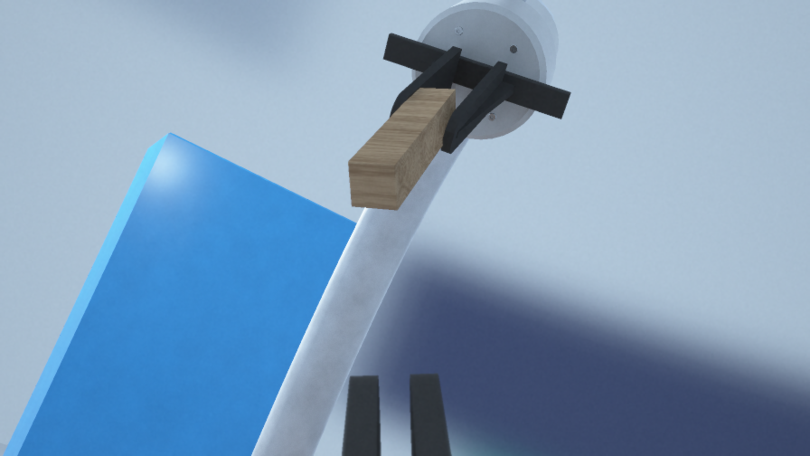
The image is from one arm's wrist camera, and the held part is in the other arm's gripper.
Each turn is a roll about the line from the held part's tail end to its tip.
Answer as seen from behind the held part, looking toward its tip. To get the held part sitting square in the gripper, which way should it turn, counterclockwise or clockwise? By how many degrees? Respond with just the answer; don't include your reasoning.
16° counterclockwise
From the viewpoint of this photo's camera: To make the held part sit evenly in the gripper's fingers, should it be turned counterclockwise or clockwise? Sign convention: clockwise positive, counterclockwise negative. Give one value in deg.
16
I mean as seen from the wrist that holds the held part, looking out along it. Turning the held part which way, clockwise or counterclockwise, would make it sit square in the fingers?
counterclockwise
